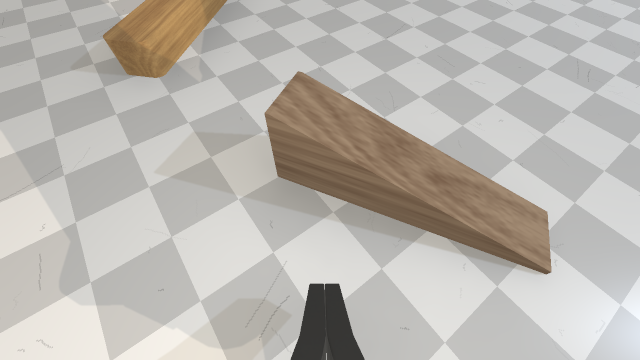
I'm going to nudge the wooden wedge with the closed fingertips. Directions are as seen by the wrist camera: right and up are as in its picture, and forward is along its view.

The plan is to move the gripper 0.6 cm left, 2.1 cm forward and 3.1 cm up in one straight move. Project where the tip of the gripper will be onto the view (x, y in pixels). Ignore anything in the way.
(309, 197)

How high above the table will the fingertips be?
1.5 cm

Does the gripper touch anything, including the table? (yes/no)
no
